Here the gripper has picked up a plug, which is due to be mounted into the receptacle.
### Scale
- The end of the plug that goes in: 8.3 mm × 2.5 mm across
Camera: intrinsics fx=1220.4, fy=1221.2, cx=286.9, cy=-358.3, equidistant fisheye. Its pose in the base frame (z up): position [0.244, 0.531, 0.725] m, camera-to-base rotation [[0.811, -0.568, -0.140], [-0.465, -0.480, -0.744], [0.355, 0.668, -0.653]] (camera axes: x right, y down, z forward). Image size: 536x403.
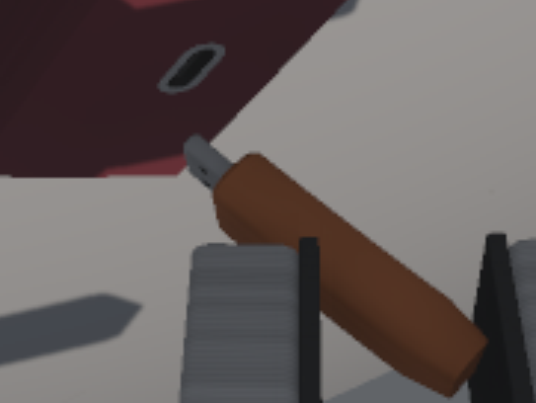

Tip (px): [192, 152]
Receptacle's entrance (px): [191, 68]
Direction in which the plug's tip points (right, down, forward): [-0.74, -0.42, 0.53]
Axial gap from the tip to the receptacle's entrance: 0.0085 m
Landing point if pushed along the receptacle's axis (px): [173, 89]
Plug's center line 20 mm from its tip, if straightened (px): [241, 311]
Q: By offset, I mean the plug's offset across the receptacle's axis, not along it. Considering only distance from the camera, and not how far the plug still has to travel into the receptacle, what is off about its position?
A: It is too far from the camera
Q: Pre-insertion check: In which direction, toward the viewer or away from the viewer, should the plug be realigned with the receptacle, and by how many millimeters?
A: Toward the viewer, 4.1 mm
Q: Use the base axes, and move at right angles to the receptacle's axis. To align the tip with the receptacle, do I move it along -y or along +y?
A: +y
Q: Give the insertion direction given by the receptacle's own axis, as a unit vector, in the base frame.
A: [0.03, -0.06, -1.00]
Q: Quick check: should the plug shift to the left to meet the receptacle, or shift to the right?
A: It should shift to the right.
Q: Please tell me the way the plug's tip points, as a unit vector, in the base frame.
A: [-0.43, 0.15, -0.89]
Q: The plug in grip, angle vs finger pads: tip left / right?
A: Left
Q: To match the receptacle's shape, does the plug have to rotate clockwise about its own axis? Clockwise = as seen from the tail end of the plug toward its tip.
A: Yes
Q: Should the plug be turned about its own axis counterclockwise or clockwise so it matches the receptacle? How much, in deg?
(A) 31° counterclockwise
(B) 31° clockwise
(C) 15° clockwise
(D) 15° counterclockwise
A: B
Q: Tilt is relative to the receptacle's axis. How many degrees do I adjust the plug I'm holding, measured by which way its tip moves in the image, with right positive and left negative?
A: 30°
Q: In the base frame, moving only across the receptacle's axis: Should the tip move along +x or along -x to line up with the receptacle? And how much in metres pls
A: 0.0043 m +x
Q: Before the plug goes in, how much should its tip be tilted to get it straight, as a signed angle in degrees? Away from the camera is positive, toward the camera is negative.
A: -2°
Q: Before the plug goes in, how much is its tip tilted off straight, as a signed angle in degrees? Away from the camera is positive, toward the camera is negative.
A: +2°
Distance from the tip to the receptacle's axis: 0.0049 m
